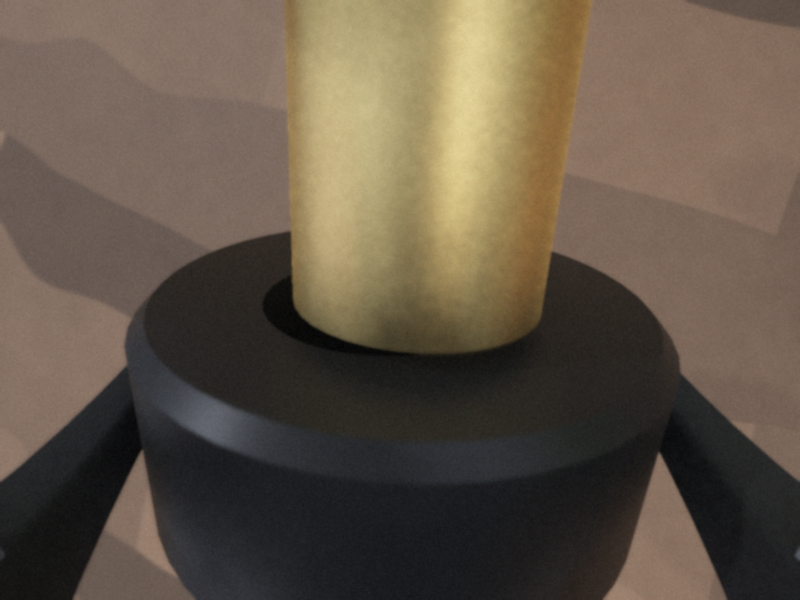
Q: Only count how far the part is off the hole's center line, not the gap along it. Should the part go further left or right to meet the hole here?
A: left

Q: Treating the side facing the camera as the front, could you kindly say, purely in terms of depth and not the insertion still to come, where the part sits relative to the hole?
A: In front of it

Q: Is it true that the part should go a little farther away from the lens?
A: Yes
